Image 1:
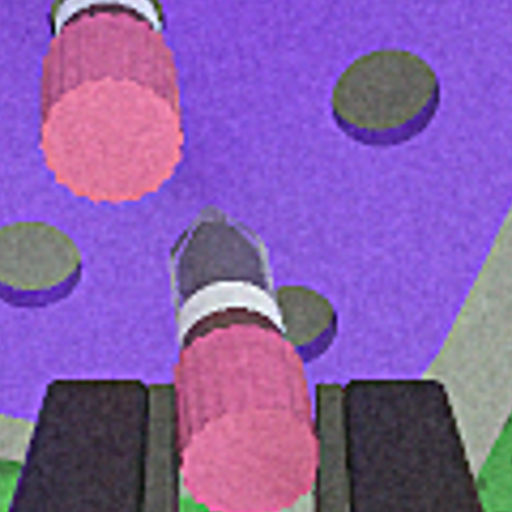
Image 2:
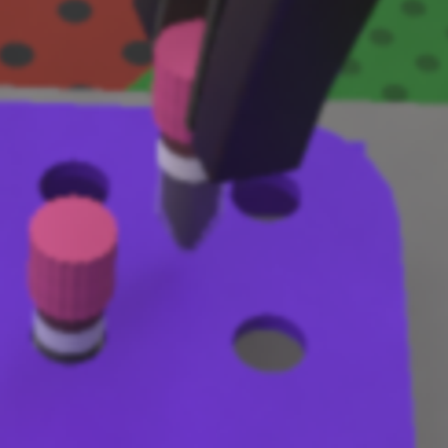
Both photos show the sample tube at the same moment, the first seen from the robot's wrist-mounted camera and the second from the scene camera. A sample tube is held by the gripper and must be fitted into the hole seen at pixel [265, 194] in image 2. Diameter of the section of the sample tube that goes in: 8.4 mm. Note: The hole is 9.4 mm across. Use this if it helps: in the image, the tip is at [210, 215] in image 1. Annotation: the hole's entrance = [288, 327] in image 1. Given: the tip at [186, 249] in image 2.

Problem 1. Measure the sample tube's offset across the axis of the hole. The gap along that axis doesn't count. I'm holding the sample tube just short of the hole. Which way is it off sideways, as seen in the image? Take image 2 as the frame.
Left.

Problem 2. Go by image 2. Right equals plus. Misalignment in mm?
-9.3 mm

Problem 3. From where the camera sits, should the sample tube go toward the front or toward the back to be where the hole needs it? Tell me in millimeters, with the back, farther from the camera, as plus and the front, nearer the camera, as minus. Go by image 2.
+12.0 mm

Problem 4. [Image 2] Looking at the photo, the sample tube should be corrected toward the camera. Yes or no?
No
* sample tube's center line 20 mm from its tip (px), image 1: [232, 347]
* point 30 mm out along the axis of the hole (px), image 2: [284, 29]
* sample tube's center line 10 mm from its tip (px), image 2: [190, 195]
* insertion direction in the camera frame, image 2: [-0.03, 0.70, 0.71]
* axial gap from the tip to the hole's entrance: 1.4 mm
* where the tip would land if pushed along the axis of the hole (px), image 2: [186, 256]
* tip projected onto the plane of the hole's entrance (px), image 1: [209, 207]

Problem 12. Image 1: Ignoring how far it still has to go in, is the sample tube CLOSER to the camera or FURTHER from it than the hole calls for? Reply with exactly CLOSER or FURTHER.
CLOSER

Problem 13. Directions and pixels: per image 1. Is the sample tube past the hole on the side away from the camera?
No
